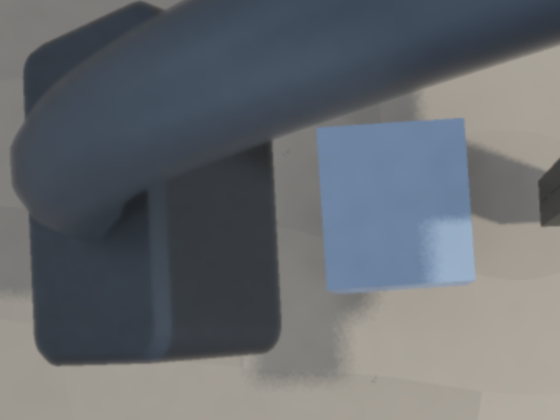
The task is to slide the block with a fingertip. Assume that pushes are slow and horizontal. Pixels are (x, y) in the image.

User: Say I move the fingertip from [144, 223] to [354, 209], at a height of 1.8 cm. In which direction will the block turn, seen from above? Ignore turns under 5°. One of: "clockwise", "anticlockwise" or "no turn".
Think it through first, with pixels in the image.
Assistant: In the image, it goes mostly right.
The center of mass is at [396, 211].
The push's line passes through the center of mass.
Pushing right, through the center of mass, slides it with almost no turn.
Answer: no turn
